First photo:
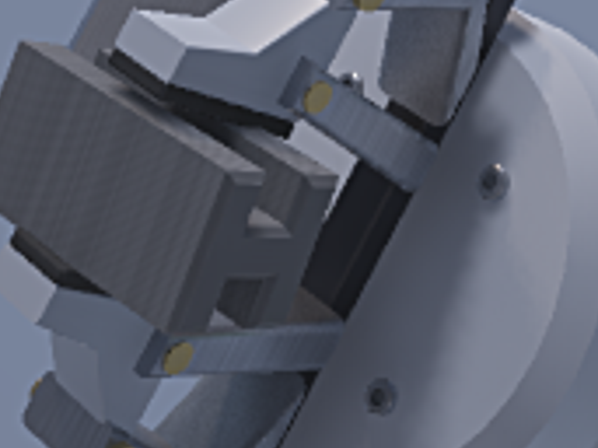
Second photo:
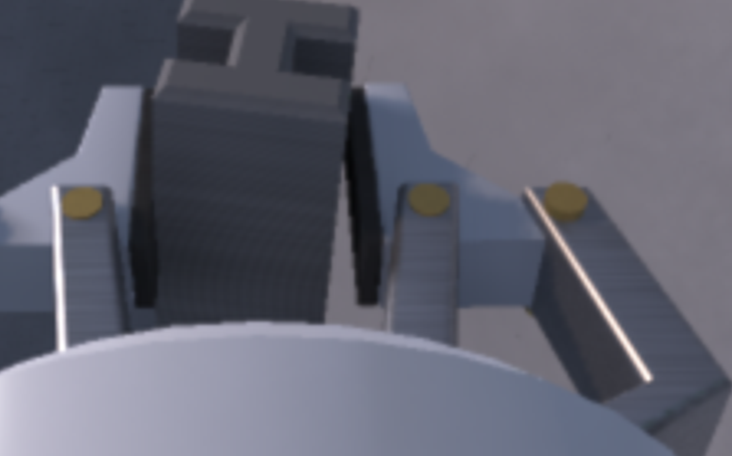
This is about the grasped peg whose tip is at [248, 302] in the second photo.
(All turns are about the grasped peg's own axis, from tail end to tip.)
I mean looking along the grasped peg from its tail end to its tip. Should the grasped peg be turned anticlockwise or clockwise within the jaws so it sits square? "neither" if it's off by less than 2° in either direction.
Anticlockwise
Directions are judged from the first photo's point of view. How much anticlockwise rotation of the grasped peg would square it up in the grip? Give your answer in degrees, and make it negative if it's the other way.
-8
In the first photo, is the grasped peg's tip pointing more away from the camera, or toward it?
Toward
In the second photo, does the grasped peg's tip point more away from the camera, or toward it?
Away
